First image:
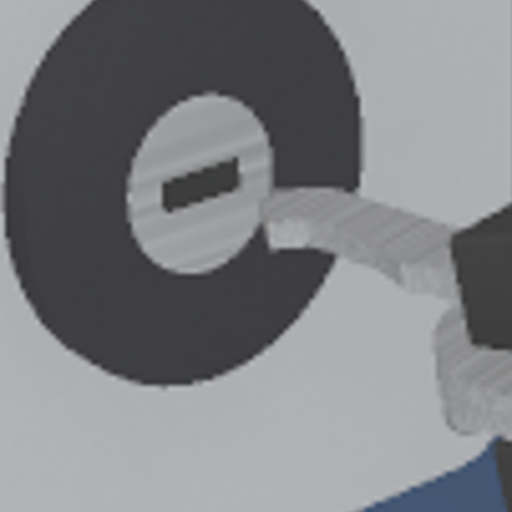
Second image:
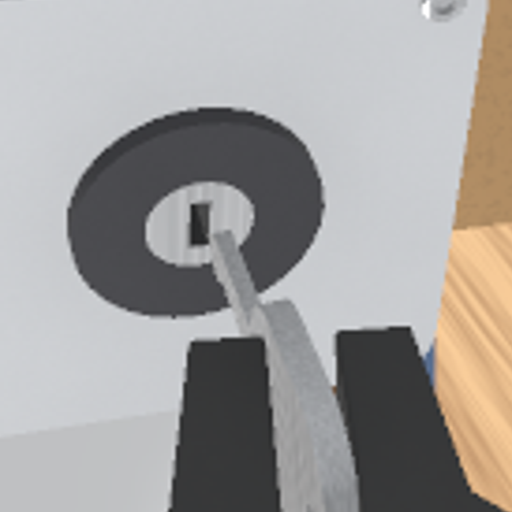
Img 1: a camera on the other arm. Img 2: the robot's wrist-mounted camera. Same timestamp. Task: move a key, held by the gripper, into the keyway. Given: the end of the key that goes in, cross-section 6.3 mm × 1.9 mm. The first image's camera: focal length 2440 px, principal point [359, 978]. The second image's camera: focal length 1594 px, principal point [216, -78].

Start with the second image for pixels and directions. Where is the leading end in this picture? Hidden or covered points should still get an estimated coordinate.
[217, 239]
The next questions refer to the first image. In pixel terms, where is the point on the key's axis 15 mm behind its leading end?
[431, 261]
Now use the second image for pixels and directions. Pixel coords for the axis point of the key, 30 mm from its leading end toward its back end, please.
[292, 429]
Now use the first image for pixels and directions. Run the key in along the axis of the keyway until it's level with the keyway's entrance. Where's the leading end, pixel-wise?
[227, 188]
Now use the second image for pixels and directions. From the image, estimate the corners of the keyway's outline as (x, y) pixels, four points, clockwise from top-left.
[190, 203], [210, 200], [208, 245], [188, 247]
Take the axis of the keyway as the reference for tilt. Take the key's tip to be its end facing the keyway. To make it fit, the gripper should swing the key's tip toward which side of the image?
Right
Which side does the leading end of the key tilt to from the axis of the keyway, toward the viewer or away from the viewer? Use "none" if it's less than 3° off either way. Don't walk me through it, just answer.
away
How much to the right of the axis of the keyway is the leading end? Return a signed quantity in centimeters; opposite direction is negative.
0.14
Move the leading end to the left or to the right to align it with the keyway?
left
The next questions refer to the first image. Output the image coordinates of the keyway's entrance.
[201, 185]
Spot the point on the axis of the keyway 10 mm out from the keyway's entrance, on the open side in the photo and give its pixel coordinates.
[287, 226]
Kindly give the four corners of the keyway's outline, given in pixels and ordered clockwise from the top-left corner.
[160, 182], [238, 156], [240, 188], [163, 214]
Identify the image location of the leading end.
[269, 208]
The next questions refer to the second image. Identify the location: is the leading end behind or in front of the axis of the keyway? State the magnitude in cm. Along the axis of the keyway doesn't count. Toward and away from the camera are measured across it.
in front, 0.19 cm
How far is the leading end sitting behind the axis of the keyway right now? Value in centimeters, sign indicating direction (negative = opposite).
-0.19
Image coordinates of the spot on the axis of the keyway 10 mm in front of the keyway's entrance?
[219, 288]
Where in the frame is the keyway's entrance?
[199, 224]
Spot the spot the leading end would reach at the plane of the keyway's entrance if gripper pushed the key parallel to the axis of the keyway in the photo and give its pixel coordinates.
[207, 208]
